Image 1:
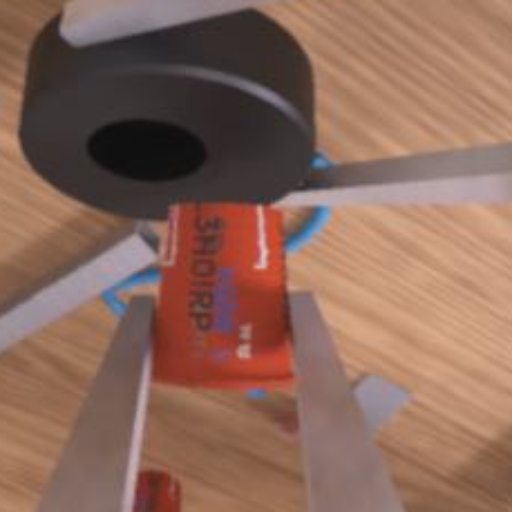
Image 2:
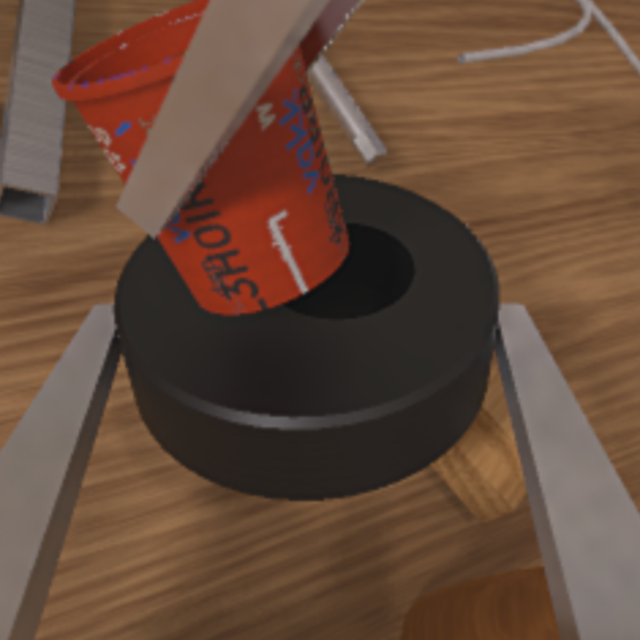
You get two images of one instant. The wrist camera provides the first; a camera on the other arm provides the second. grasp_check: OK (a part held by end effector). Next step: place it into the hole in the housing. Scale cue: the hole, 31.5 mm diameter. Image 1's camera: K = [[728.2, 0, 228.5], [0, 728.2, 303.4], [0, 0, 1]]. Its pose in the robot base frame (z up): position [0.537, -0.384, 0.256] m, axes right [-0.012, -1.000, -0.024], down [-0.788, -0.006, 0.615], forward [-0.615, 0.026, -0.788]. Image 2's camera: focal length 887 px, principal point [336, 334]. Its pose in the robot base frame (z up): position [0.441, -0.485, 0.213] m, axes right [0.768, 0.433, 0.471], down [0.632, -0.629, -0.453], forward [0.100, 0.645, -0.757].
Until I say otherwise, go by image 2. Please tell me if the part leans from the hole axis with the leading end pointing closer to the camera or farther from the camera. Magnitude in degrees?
12 degrees closer
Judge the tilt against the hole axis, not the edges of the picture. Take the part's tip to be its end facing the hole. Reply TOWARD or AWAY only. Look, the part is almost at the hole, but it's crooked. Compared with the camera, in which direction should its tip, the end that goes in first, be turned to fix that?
AWAY
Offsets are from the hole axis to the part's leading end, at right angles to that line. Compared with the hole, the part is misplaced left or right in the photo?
Left
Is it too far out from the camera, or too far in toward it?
Too far in toward the camera, 17.0 mm.
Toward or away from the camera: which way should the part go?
Away from the camera
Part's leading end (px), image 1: [226, 210]
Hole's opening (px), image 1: [147, 152]
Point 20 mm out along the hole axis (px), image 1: [143, 222]
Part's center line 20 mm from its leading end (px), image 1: [223, 287]
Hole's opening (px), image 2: [338, 268]
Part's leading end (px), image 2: [272, 266]
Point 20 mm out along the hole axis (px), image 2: [336, 186]
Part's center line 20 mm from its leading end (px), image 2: [229, 167]
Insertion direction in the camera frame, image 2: [0.02, 0.72, 0.69]
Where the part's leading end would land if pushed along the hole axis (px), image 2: [277, 327]
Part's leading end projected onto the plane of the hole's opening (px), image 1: [227, 158]
